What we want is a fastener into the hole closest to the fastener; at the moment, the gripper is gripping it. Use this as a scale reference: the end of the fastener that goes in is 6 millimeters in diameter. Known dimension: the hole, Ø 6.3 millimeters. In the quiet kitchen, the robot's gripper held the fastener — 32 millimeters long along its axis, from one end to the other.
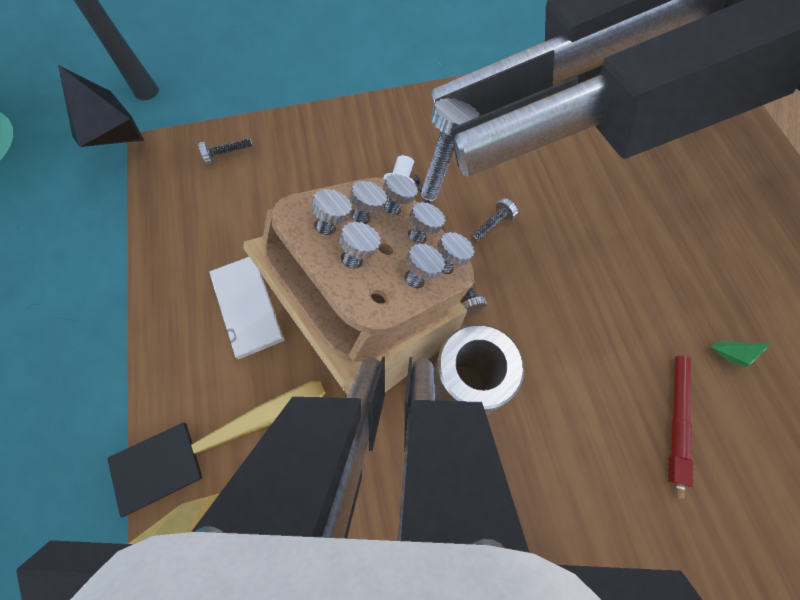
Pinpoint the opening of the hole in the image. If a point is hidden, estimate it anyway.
x=386, y=247
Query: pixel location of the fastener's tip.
x=428, y=195
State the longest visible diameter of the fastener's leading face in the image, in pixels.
16 px
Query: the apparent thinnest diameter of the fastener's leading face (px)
10 px
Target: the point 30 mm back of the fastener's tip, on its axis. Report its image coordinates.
x=455, y=118
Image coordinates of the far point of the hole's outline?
x=389, y=242
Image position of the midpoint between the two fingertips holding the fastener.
x=446, y=133
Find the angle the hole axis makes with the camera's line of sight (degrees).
49 degrees
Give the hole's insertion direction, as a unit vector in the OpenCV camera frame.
[-0.36, 0.58, 0.73]
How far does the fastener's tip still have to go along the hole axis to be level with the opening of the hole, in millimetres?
28 mm
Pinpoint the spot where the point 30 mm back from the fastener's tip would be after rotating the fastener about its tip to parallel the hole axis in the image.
x=468, y=120
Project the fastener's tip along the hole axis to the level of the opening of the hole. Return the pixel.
x=401, y=247
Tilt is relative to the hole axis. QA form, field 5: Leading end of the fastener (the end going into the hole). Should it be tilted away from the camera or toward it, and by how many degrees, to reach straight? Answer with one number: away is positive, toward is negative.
-5°
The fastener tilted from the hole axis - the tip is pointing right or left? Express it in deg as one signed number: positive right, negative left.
7
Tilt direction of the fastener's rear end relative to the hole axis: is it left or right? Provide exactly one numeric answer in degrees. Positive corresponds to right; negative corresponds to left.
-7
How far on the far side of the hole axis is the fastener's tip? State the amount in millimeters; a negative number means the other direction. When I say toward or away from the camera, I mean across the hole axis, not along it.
4
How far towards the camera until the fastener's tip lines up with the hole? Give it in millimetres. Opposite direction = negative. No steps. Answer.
4
